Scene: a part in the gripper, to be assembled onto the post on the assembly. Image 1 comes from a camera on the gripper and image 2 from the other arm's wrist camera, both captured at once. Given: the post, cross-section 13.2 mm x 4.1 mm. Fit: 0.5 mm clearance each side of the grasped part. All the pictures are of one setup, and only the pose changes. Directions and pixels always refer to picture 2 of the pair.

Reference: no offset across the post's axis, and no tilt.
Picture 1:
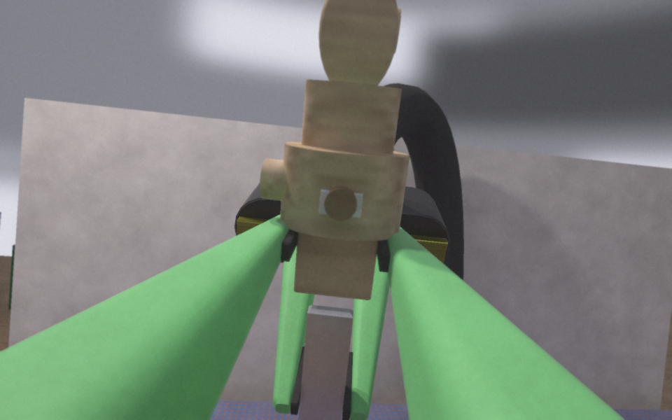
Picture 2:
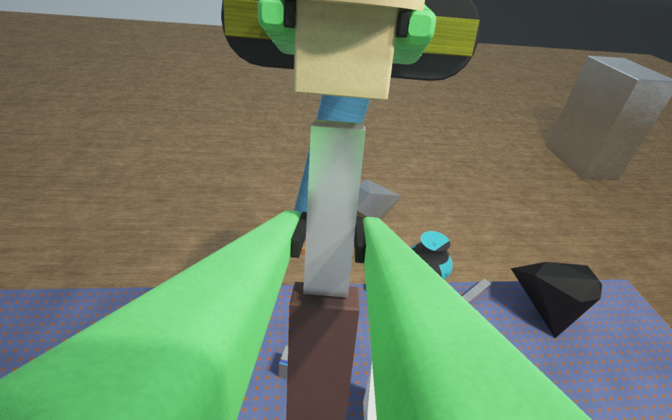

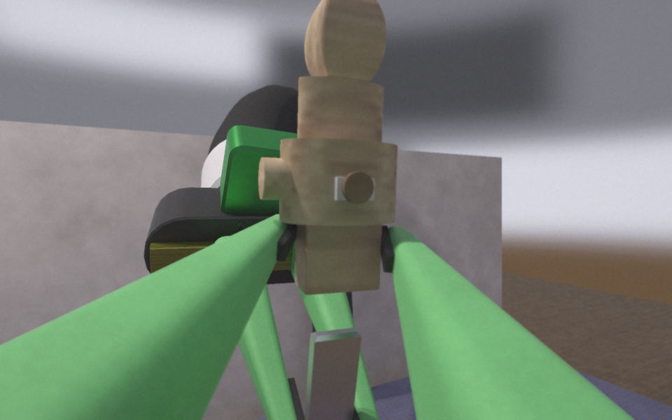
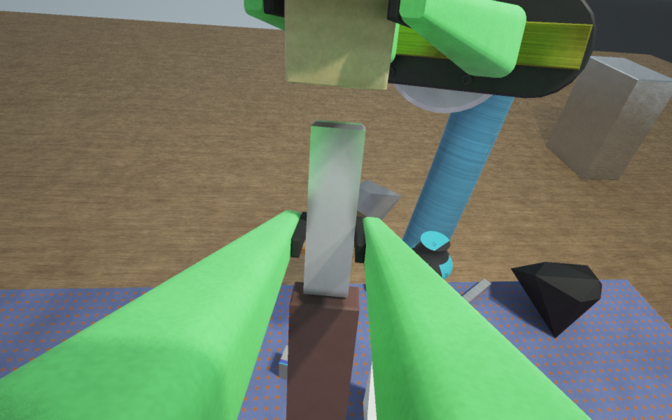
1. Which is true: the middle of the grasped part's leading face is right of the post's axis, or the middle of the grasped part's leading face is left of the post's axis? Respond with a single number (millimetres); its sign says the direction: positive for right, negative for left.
-1.2
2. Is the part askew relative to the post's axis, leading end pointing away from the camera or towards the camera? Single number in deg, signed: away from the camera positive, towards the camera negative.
+9
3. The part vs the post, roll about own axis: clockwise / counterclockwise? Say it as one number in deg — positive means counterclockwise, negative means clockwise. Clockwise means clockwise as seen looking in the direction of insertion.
0
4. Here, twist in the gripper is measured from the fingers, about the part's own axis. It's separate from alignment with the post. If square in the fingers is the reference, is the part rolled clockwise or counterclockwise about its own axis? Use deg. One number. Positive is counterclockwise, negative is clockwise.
+21
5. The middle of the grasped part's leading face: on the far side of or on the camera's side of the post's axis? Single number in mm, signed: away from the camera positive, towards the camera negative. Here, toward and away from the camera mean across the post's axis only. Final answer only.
-5.4
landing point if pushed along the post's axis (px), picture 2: [333, 126]
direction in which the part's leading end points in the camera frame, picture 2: [-0.07, 0.83, 0.55]

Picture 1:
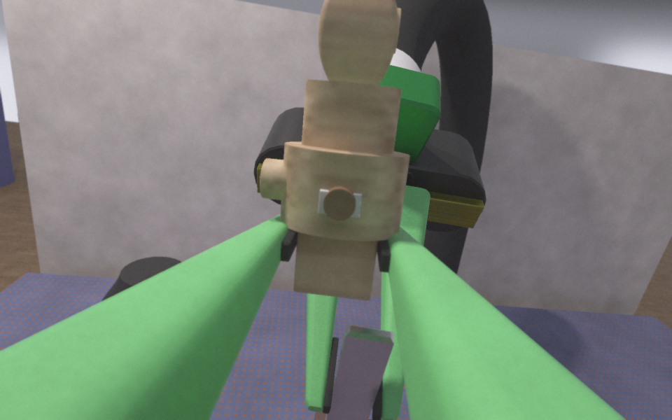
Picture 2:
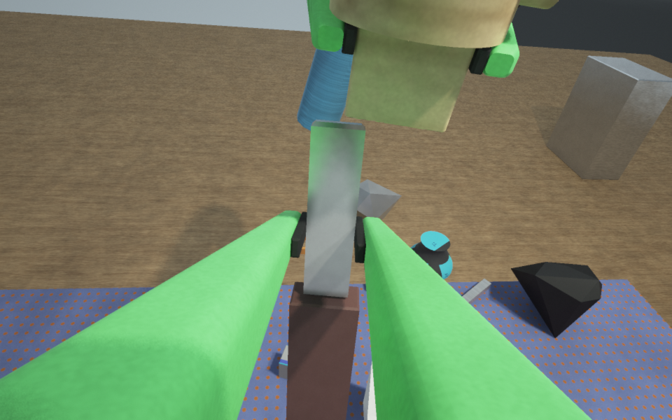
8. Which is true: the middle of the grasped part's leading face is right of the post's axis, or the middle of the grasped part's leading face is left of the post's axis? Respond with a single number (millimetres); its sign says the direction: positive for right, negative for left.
+12.4
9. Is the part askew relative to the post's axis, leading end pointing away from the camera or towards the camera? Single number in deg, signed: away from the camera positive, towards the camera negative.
+18
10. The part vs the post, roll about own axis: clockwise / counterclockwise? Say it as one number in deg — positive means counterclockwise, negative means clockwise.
-1
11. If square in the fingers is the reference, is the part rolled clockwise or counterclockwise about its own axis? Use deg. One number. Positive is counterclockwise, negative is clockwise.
-1
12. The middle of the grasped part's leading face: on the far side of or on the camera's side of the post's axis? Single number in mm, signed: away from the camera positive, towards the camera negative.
-8.5
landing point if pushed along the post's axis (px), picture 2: [390, 135]
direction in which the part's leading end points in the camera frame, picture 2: [-0.13, 0.73, 0.67]

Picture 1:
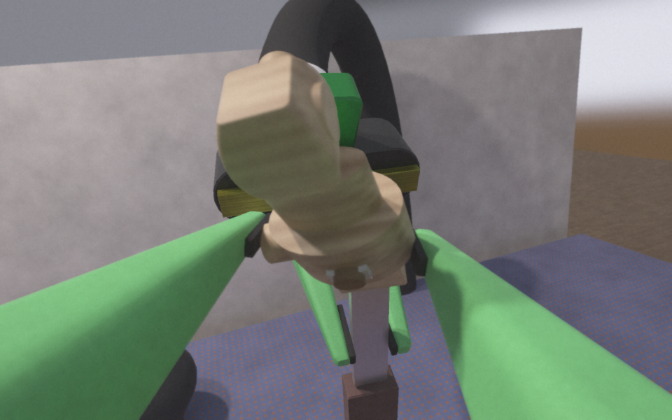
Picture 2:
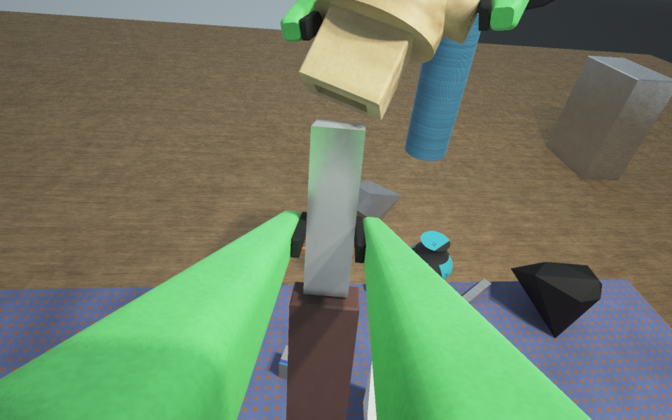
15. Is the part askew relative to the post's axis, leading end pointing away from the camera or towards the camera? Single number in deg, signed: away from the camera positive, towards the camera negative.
-25
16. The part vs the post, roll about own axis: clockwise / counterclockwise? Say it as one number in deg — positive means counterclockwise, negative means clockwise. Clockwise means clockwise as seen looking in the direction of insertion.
-15
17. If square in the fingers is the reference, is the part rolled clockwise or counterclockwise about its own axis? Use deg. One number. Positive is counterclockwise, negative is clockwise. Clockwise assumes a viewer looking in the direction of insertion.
+8
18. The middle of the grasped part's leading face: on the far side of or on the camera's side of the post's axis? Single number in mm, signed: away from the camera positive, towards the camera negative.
+3.2
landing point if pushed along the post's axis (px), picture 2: [339, 119]
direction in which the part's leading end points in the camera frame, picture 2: [-0.43, 0.90, -0.02]

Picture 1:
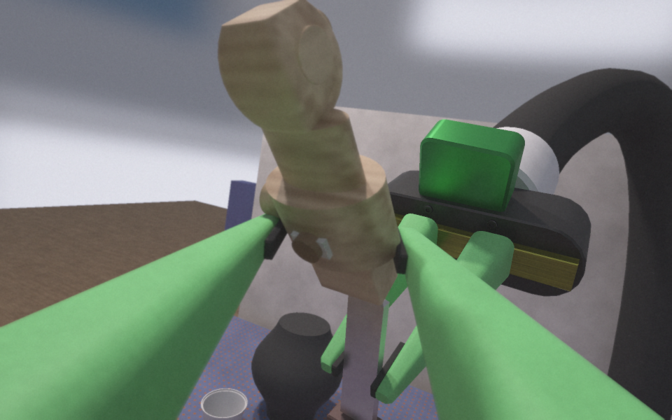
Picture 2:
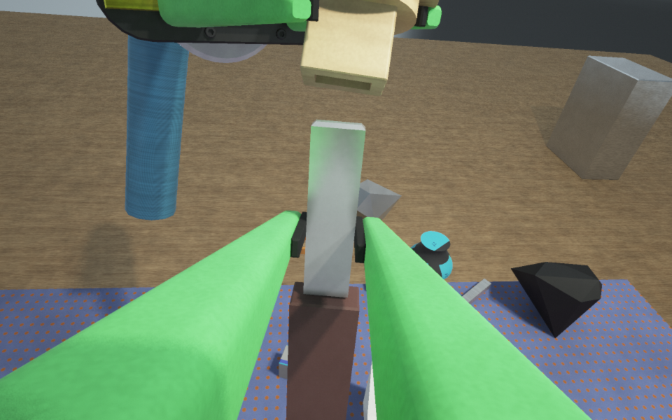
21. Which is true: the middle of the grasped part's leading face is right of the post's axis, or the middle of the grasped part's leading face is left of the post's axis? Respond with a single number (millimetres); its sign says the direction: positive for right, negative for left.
+0.2
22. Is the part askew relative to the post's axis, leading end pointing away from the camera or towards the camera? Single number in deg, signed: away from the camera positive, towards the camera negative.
-27
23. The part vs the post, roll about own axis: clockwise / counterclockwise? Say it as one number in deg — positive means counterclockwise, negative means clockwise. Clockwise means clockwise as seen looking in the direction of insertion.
+1
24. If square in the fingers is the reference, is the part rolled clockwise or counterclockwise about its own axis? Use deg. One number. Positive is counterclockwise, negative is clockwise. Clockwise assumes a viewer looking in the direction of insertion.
-26
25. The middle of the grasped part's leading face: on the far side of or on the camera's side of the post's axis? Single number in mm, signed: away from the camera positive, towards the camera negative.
+7.4
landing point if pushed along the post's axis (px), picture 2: [340, 116]
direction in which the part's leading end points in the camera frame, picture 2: [-0.14, 0.99, -0.05]
